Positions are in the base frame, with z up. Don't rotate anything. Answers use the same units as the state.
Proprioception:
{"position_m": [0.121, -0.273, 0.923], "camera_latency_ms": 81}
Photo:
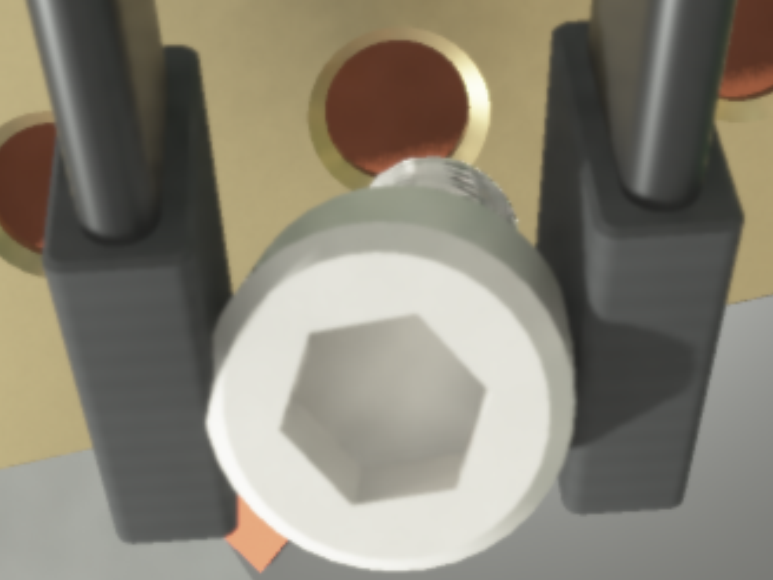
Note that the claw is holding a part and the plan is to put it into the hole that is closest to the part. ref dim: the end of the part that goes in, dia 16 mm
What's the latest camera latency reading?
81 ms

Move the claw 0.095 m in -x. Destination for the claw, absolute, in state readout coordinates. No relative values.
[0.026, -0.273, 0.923]
